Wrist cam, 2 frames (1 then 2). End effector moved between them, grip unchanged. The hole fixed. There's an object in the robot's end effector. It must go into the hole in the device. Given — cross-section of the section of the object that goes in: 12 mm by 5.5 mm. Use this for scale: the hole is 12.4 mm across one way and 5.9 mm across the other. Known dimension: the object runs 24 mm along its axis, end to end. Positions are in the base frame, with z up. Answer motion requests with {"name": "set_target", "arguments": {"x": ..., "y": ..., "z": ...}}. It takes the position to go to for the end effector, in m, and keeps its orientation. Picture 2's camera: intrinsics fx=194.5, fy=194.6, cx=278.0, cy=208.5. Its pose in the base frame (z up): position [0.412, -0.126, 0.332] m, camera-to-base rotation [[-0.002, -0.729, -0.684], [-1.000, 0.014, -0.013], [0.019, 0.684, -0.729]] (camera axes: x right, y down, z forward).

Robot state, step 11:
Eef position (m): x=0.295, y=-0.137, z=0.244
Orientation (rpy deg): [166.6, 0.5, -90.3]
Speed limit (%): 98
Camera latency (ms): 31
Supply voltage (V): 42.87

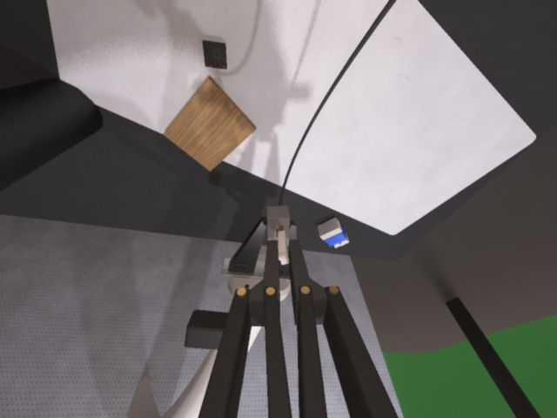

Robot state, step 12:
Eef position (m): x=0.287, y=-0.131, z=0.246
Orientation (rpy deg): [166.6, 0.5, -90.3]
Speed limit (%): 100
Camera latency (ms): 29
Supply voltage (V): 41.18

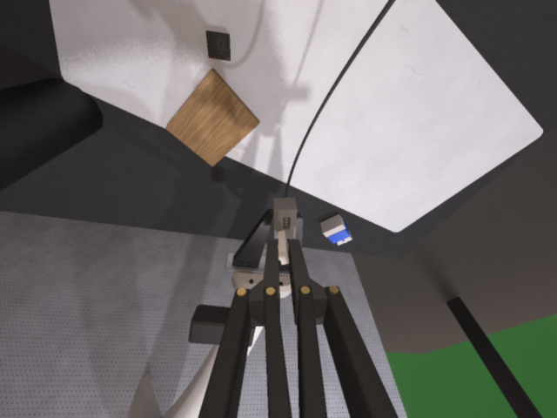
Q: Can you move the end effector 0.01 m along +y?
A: {"name": "set_target", "arguments": {"x": 0.287, "y": -0.121, "z": 0.246}}
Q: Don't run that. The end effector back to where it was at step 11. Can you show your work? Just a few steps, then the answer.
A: Now at x=0.287, y=-0.131, z=0.246
Move by x=0.008, y=-0.006, z=-0.002
x: 0.287 + 0.008 = 0.295
y: -0.131 - 0.006 = -0.137
z: 0.246 - 0.002 = 0.244
Answer: {"name": "set_target", "arguments": {"x": 0.295, "y": -0.137, "z": 0.244}}
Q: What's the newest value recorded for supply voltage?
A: 41.18 V
